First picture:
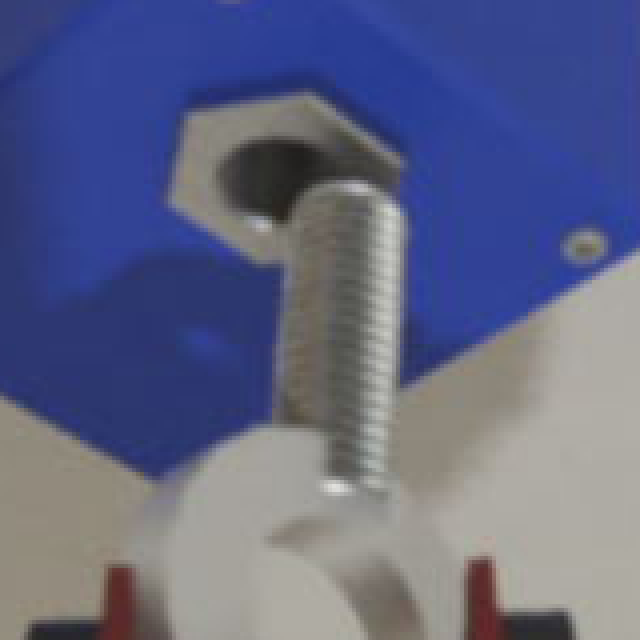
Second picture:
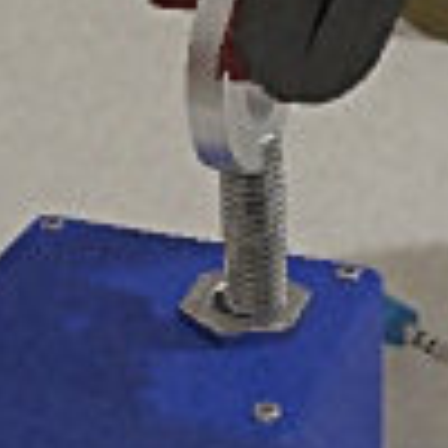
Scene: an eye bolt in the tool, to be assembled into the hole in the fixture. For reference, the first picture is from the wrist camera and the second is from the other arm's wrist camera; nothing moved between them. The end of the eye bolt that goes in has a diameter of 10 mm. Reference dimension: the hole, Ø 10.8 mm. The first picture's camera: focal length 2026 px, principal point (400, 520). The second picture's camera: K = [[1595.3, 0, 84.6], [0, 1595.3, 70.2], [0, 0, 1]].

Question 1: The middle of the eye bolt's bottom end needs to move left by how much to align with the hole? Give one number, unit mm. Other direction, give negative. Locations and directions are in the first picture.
5.9
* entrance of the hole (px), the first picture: (282, 186)
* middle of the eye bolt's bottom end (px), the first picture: (348, 218)
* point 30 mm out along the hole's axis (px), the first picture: (247, 470)
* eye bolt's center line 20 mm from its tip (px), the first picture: (334, 409)
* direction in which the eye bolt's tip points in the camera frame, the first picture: [0.04, -0.84, 0.54]
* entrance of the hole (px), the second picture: (244, 297)
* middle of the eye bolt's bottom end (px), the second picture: (256, 300)
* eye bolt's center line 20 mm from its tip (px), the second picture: (251, 188)
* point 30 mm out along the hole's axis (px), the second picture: (240, 129)
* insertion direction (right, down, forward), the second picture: [0.06, 0.92, 0.39]
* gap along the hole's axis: 2.8 mm
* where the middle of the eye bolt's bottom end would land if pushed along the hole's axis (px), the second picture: (257, 315)
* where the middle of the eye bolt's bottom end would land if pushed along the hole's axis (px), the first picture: (351, 193)
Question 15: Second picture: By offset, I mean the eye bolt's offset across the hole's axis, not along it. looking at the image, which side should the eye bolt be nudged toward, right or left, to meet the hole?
left
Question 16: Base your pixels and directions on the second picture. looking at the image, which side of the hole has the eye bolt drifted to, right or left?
right
